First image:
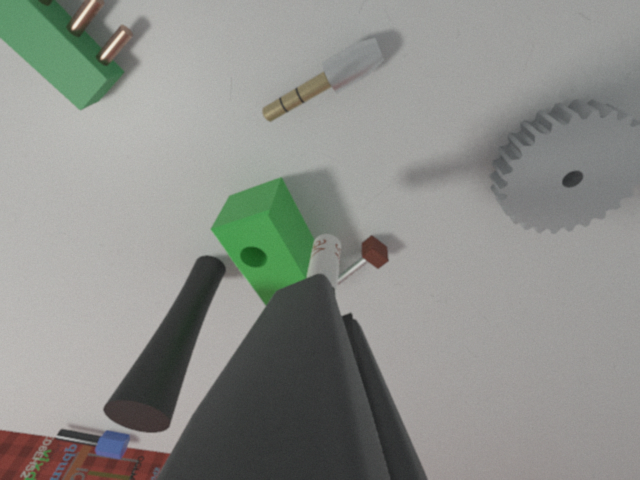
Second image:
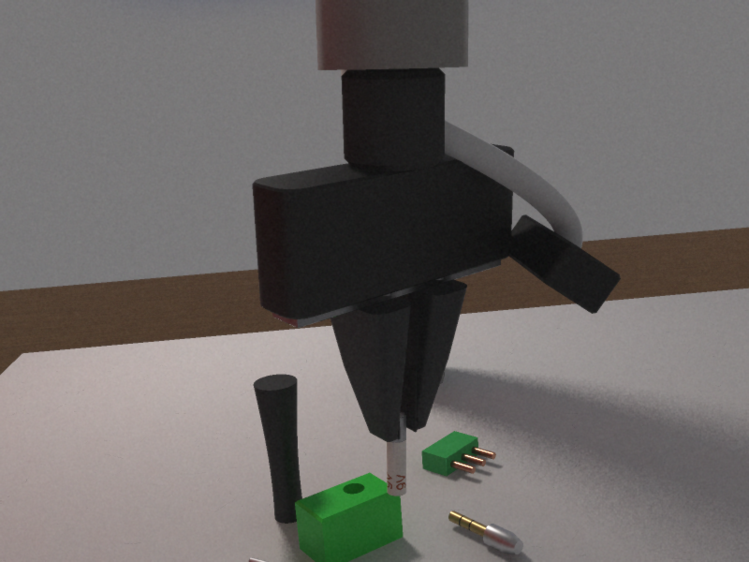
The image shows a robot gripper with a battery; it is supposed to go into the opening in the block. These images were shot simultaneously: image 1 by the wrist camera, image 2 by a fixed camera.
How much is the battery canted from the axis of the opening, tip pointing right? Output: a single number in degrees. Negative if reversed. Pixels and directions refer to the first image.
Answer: +2
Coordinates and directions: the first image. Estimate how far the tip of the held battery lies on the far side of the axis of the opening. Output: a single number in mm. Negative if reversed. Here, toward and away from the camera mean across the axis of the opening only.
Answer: -25
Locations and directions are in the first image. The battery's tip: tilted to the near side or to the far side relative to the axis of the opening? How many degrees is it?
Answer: far side, 3 deg
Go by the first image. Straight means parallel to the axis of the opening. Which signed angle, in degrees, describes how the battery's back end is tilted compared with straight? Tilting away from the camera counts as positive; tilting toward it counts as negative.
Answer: -3°
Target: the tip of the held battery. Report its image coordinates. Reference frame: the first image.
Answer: (327, 245)
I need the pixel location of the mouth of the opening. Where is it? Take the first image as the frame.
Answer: (253, 257)
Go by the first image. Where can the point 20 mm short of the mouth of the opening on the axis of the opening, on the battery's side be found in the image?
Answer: (242, 289)
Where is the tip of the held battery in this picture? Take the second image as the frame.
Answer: (396, 492)
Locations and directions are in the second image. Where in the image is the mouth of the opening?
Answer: (353, 488)
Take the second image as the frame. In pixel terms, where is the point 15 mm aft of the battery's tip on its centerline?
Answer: (396, 465)
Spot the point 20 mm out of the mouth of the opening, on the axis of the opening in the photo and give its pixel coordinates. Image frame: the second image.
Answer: (351, 456)
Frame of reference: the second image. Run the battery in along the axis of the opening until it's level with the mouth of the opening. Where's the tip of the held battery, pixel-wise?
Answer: (398, 511)
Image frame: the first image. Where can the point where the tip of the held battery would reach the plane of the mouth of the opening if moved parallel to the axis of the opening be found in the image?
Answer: (328, 227)
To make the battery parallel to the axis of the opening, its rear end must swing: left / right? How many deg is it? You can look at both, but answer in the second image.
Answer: left, 3 deg
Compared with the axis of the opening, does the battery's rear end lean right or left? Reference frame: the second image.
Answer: right
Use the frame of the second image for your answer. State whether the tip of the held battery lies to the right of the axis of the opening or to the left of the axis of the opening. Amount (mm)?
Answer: right, 24 mm
